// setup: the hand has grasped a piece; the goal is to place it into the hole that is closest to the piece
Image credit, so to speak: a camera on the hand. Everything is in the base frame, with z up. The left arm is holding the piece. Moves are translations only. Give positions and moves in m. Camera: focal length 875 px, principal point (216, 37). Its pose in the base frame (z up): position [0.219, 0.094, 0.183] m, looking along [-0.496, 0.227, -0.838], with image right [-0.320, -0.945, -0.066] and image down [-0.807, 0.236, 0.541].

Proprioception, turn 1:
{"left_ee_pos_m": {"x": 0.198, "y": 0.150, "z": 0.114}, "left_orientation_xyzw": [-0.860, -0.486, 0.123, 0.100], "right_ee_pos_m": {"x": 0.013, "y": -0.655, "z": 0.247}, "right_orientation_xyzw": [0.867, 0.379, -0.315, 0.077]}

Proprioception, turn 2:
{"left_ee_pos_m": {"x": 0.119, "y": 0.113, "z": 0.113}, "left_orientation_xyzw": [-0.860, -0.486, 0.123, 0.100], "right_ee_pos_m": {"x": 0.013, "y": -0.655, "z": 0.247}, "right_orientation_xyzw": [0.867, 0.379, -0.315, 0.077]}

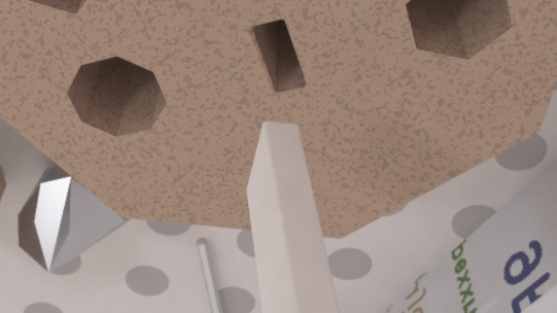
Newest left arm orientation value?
[-0.860, -0.486, 0.123, 0.100]

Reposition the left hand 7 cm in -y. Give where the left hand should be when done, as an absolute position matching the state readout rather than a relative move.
{"x": 0.119, "y": 0.043, "z": 0.113}
